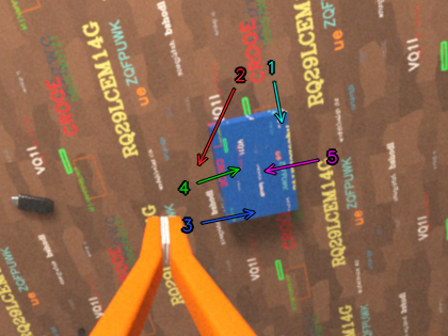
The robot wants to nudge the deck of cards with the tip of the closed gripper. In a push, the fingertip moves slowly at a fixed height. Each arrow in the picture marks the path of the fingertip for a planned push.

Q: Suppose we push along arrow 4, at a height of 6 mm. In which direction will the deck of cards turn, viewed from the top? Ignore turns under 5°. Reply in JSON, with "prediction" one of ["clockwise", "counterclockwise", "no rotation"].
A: {"prediction": "no rotation"}

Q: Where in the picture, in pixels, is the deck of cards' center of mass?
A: (252, 167)

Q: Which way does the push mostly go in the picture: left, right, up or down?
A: right

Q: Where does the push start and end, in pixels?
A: From (197, 183) to (238, 169)
